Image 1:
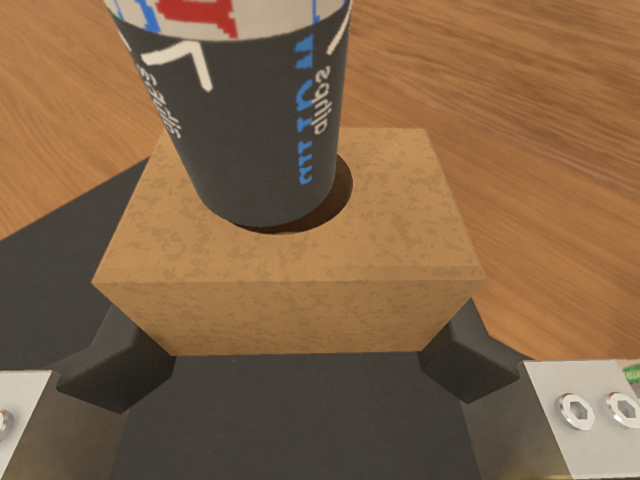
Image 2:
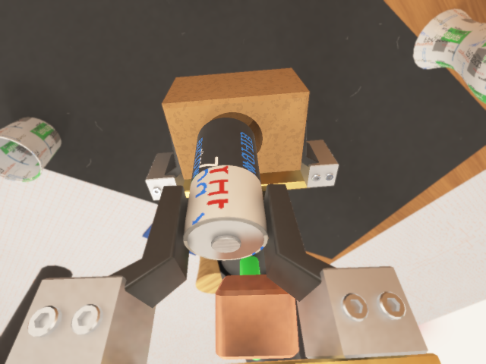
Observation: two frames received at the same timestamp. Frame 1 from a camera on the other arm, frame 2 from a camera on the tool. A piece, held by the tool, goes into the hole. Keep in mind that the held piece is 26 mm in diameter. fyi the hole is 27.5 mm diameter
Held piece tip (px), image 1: (265, 170)
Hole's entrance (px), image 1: (281, 178)
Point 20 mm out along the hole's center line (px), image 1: (272, 70)
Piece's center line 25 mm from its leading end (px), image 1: (240, 21)
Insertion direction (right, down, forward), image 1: [-0.04, 0.61, 0.79]
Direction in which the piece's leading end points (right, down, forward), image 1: [-0.03, 0.51, 0.86]
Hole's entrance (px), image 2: (232, 140)
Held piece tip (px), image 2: (226, 142)
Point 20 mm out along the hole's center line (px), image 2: (233, 166)
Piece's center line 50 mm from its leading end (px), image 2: (226, 242)
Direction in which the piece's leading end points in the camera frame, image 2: [-0.05, -0.73, 0.69]
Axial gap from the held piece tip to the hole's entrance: 1.7 mm
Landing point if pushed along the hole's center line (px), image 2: (226, 140)
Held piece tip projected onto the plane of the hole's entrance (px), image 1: (266, 177)
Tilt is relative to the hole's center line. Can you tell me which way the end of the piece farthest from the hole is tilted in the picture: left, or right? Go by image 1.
Left
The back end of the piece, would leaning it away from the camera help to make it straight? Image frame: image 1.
Yes
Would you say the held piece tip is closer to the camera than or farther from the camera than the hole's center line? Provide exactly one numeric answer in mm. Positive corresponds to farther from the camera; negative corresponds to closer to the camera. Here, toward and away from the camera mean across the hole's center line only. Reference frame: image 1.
0.8
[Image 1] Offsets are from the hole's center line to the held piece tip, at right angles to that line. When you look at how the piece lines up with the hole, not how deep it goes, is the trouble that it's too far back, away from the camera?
Yes
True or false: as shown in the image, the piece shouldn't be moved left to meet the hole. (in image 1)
True
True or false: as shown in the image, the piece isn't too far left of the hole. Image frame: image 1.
False
